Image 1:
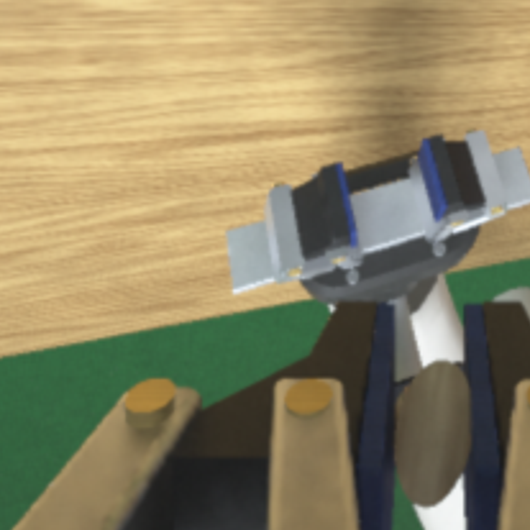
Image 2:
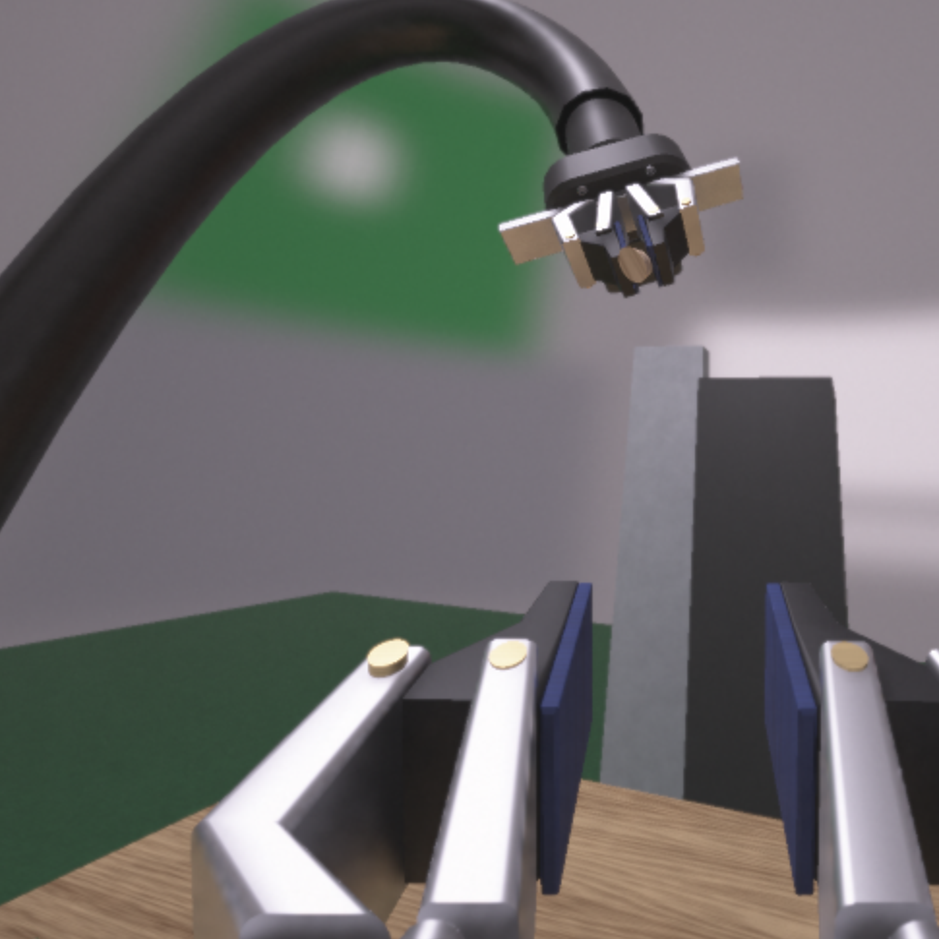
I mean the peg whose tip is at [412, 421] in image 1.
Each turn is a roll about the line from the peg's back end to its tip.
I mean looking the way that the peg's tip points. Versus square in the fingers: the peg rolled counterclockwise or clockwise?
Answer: Clockwise
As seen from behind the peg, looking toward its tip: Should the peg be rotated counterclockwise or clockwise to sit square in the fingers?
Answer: Counterclockwise
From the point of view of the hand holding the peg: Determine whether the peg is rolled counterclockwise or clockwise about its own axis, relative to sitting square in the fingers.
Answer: Clockwise
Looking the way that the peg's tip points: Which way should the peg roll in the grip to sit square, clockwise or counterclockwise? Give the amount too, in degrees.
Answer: Counterclockwise, 12°
